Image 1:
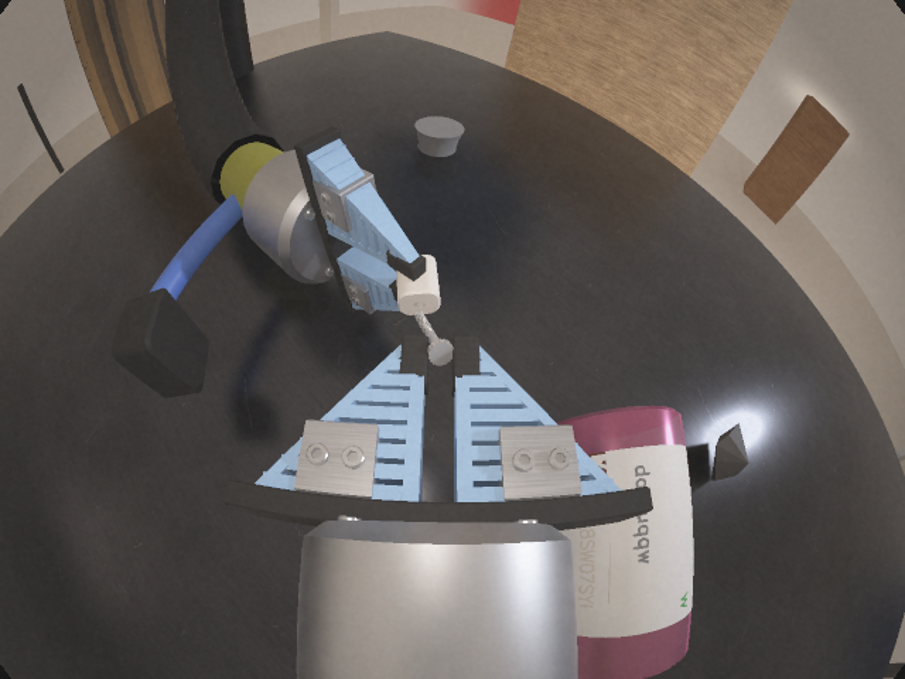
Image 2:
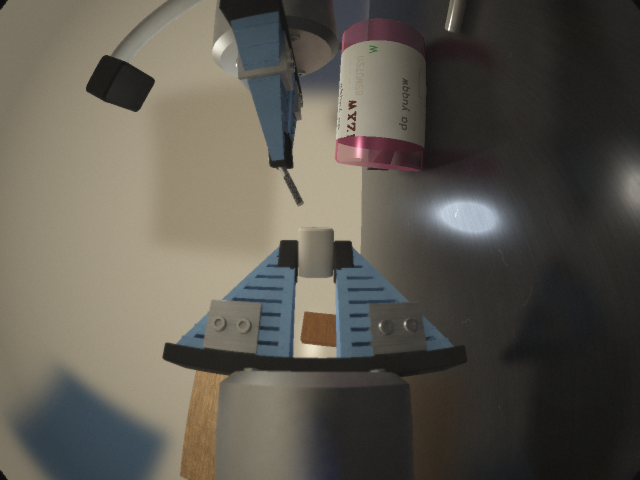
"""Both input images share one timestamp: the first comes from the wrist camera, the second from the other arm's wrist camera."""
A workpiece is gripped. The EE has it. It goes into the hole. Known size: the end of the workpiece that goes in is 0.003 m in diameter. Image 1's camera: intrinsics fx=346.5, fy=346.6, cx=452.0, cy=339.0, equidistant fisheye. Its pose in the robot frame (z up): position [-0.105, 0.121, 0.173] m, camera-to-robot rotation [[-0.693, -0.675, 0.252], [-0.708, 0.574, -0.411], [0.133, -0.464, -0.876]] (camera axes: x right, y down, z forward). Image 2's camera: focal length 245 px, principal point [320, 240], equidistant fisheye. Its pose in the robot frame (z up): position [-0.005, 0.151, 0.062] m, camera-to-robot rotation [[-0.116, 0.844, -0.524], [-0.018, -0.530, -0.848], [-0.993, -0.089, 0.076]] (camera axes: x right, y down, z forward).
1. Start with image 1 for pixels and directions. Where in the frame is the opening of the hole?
[419, 305]

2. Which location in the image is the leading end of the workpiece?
[419, 315]

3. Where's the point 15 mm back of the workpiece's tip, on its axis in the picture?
[432, 337]

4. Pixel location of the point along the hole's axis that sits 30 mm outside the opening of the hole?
[425, 383]

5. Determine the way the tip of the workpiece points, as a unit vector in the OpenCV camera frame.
[-0.32, -0.48, 0.82]

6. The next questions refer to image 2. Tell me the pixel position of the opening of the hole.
[316, 227]

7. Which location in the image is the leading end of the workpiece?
[300, 204]

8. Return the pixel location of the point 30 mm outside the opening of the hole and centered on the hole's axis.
[317, 151]

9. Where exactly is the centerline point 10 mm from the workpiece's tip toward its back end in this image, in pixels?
[289, 182]

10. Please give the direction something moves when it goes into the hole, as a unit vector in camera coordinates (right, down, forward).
[-0.01, 0.99, 0.11]

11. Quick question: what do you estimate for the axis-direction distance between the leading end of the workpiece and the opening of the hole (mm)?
8.9

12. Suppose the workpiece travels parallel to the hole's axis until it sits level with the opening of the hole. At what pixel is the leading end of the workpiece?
[300, 227]

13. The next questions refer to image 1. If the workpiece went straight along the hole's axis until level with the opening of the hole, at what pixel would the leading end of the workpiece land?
[417, 294]

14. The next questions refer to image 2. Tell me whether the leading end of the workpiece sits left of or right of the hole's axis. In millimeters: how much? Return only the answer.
6.3 mm left

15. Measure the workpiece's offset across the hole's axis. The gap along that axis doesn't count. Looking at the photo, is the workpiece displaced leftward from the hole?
Yes

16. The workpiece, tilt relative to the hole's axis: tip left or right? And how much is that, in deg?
27° right

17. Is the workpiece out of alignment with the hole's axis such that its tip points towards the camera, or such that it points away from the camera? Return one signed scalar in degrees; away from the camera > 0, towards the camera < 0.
-15

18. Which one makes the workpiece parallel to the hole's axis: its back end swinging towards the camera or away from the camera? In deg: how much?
15° towards
